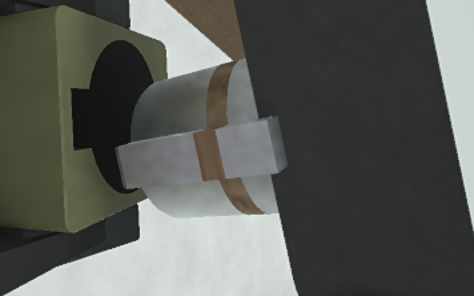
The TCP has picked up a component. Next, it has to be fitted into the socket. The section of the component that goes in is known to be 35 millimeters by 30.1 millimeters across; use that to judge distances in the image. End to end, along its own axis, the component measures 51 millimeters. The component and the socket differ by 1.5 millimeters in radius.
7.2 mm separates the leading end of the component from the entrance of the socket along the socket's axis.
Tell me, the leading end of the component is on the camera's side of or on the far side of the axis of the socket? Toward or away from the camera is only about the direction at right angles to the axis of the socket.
Far side
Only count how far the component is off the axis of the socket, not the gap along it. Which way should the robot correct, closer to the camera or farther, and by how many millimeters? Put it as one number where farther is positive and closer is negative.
-5 mm
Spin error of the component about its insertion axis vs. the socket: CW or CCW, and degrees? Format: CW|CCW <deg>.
CCW 5
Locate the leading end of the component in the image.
[169, 148]
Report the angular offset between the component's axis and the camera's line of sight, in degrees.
59
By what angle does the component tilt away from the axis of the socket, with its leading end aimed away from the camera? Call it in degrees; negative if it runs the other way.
+10
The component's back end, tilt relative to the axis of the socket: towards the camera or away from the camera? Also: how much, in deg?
10 deg towards
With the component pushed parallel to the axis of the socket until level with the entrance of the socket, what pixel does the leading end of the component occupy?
[140, 149]
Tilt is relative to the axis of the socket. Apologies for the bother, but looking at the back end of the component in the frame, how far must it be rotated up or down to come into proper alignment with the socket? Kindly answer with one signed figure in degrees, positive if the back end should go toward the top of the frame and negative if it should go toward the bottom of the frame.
-8°
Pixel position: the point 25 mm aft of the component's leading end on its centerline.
[281, 131]
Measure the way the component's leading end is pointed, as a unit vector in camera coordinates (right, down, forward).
[-0.81, 0.17, 0.56]
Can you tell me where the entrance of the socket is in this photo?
[128, 116]
